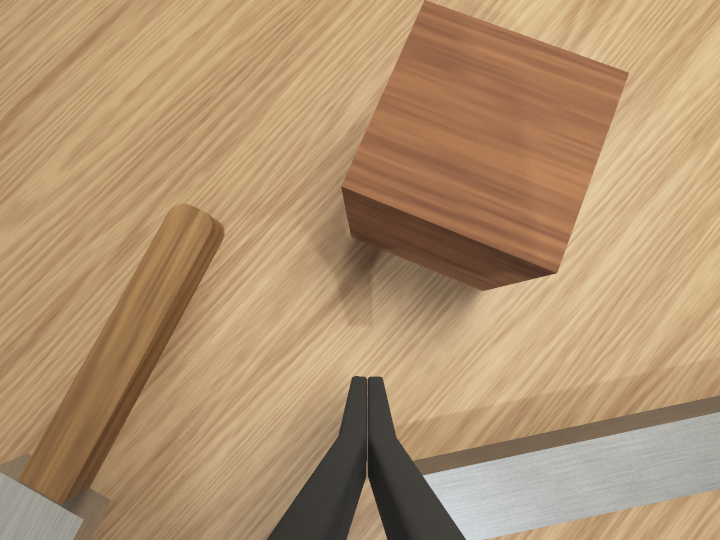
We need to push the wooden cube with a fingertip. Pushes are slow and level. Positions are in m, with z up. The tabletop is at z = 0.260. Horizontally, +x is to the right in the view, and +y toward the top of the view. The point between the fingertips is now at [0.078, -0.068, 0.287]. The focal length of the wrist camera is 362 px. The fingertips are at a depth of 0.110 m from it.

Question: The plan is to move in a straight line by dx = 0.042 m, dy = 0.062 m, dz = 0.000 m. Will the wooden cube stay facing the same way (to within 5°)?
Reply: No.
